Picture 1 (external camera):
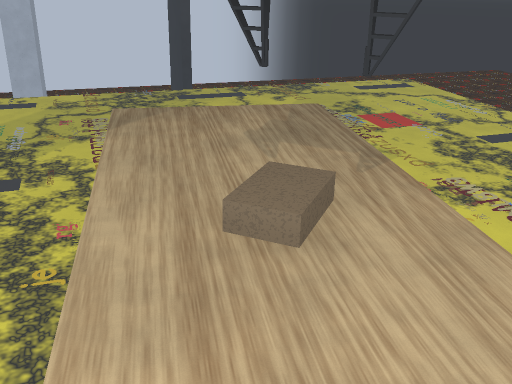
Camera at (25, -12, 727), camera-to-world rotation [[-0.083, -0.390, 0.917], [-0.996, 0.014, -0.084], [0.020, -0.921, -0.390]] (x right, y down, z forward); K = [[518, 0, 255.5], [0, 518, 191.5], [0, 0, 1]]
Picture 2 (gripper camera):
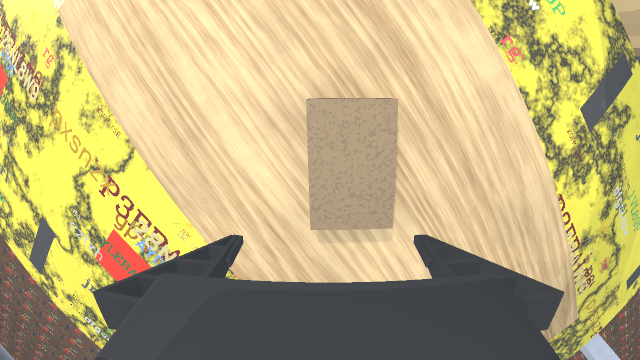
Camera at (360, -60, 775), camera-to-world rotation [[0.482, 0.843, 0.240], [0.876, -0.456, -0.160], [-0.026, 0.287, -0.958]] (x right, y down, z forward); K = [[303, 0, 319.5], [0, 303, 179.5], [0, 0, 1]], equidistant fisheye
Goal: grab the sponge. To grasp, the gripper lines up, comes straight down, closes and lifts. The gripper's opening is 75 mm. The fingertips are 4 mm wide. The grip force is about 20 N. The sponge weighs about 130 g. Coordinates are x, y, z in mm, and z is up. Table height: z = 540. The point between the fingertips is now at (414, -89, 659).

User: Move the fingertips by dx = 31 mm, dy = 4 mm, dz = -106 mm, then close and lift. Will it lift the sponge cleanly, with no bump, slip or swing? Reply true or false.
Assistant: true

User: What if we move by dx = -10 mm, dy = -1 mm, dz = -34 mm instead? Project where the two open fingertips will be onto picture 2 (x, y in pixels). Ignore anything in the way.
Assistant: (248, 195) and (389, 195)

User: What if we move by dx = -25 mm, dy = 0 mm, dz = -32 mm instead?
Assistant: (233, 171) and (378, 170)

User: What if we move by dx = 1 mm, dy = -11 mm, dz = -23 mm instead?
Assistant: (238, 227) and (383, 228)

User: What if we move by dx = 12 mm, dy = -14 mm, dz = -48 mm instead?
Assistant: (256, 227) and (380, 227)

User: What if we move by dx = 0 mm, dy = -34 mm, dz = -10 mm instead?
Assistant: (196, 255) and (343, 260)

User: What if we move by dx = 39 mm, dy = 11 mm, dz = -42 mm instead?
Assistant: (312, 250) and (434, 247)

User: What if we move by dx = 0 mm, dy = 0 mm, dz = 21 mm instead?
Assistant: (229, 264) and (427, 264)

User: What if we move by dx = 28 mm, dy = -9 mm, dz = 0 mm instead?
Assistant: (260, 291) and (415, 290)
